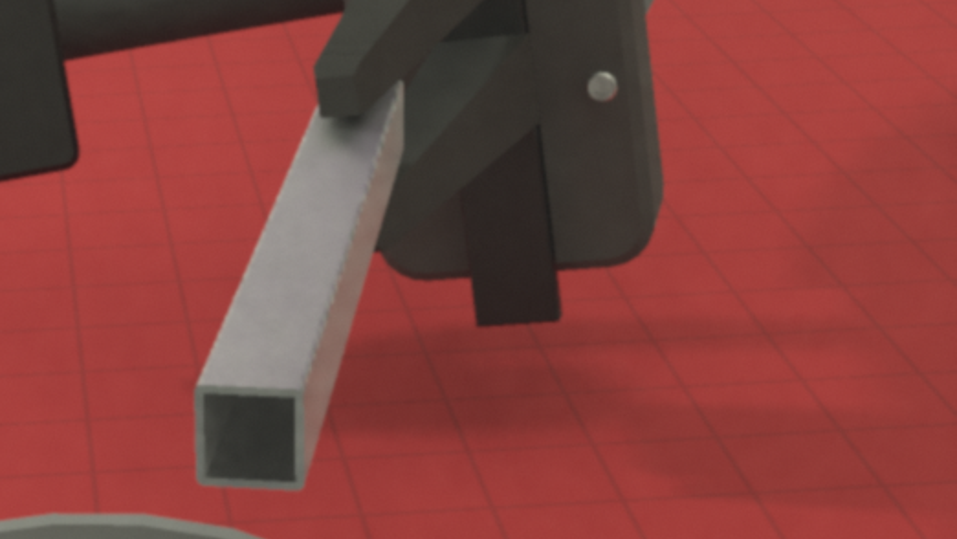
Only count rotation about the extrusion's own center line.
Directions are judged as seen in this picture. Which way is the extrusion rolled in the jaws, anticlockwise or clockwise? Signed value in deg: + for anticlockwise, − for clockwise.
-8

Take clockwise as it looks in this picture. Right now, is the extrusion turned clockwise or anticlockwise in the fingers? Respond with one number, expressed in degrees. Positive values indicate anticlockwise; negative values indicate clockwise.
-8

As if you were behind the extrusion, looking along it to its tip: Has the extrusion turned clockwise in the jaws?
no

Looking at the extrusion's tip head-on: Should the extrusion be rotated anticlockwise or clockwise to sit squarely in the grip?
anticlockwise
